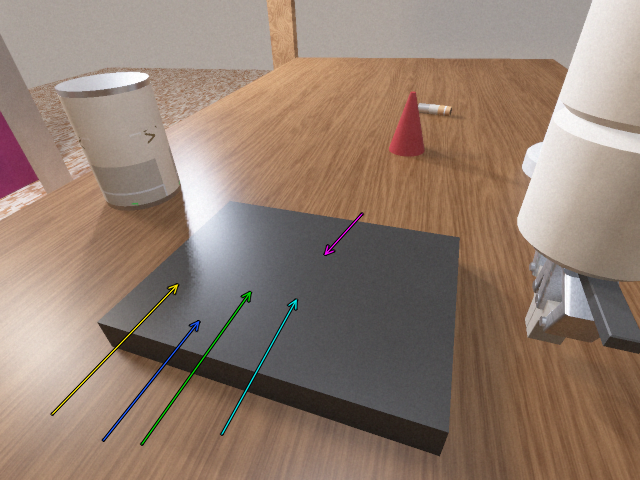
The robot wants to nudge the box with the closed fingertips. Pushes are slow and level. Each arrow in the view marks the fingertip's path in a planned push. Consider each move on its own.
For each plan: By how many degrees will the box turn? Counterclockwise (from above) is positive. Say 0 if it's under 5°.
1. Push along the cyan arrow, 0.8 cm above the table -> 0
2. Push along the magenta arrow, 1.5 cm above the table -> 0
